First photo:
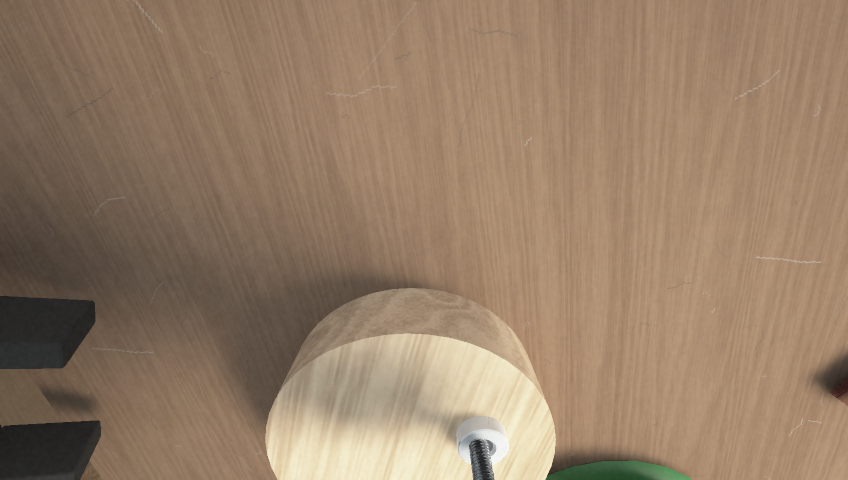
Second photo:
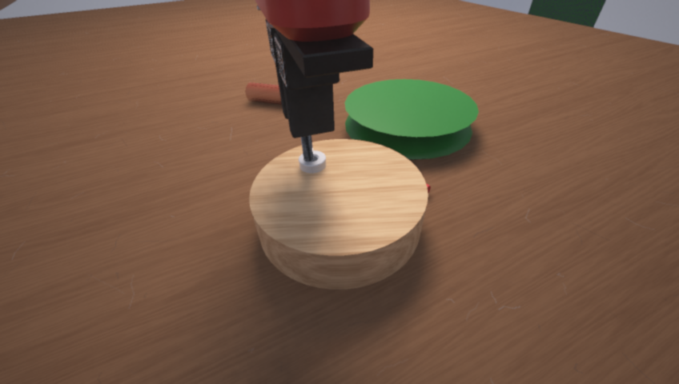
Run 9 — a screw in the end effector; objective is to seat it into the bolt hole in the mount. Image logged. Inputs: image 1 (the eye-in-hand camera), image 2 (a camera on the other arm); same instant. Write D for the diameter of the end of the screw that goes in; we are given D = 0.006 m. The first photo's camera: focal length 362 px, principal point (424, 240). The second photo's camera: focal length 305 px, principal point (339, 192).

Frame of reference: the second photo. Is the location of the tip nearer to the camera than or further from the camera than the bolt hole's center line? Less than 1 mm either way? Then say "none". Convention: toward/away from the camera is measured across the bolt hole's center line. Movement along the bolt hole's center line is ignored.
nearer
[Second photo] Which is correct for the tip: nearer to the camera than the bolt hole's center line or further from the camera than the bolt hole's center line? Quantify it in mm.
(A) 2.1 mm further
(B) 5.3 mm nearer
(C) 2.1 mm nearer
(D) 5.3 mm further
C
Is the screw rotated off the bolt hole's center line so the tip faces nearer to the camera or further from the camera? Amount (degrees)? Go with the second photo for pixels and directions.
0.0°
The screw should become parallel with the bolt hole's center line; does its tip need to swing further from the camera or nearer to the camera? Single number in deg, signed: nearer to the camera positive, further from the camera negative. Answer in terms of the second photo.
0.0
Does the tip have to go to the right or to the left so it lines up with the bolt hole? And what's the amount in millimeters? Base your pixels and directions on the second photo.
right, 2.1 mm
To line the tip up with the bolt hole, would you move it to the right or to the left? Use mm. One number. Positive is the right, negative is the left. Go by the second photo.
2.1
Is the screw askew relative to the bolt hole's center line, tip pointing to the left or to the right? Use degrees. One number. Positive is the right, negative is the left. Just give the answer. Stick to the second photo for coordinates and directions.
0.0
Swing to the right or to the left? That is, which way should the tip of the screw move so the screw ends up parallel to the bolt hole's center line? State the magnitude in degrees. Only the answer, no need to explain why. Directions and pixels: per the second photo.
0.0°
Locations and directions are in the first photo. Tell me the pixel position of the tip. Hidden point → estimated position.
(478, 445)
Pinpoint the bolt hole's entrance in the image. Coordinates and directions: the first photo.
(483, 449)
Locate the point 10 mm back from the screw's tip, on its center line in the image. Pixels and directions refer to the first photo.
(483, 477)
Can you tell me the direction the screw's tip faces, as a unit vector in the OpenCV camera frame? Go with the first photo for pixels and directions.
[0.00, -0.36, 0.93]
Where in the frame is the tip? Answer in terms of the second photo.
(308, 159)
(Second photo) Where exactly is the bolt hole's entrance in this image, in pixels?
(312, 157)
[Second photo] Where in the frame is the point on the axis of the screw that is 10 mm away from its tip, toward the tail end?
(307, 144)
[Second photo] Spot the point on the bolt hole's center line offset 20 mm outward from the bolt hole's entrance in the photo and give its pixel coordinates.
(308, 126)
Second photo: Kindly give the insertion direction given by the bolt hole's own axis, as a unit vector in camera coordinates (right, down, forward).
[0.03, 0.76, 0.65]
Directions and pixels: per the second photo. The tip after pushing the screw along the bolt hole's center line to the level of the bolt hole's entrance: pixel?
(308, 160)
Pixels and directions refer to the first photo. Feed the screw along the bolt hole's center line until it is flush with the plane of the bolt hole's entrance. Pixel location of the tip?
(478, 443)
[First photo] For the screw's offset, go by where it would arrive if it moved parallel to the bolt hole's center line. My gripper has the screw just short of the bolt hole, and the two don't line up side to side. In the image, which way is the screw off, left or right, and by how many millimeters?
Left, 1.2 mm
